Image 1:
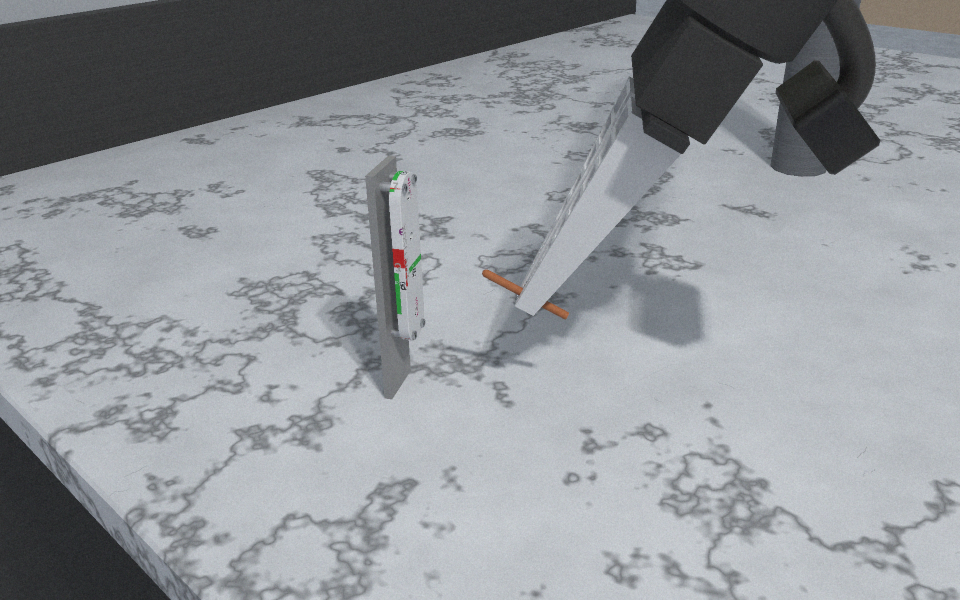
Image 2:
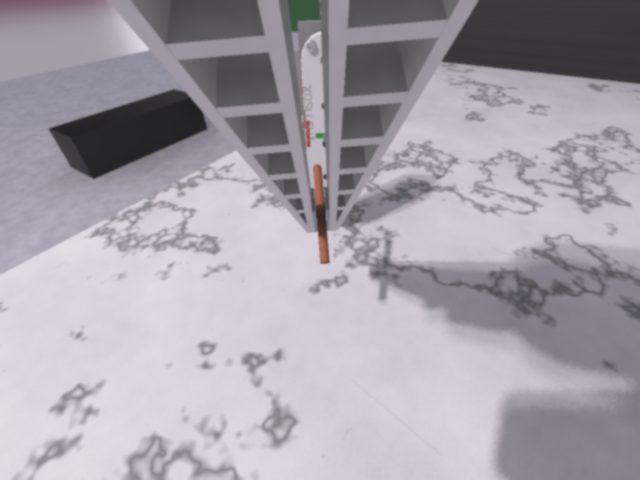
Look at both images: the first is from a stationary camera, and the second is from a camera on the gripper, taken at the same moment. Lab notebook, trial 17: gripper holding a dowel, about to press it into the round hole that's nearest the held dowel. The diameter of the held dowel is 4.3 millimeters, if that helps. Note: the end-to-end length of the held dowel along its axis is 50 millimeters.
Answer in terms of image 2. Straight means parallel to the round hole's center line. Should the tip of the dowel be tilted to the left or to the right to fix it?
The tip should be tilted to the right.
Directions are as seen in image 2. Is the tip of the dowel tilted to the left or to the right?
The tip is tilted to the left.
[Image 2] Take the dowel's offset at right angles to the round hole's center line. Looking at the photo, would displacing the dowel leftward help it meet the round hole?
No
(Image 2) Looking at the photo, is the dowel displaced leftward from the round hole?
Yes
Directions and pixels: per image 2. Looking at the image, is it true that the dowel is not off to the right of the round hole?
Yes
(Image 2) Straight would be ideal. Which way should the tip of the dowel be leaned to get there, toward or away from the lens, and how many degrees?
Away from the lens, 27°
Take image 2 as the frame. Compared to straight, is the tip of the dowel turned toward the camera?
Yes
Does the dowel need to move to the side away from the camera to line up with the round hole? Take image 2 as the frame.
Yes
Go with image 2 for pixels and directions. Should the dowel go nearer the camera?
No
